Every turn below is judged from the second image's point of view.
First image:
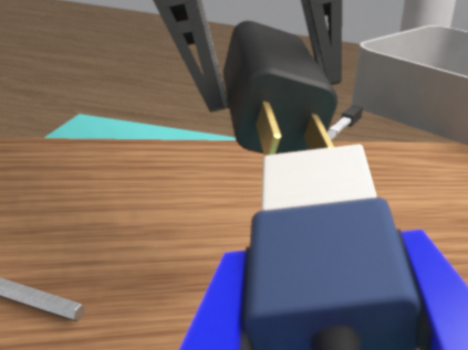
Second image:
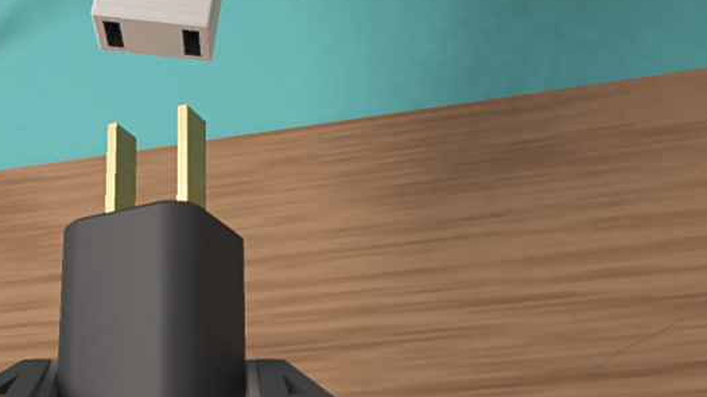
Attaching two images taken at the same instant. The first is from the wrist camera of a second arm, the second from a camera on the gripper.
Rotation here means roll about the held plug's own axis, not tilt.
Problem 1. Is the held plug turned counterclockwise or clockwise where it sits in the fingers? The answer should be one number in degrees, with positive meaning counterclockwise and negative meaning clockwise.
28
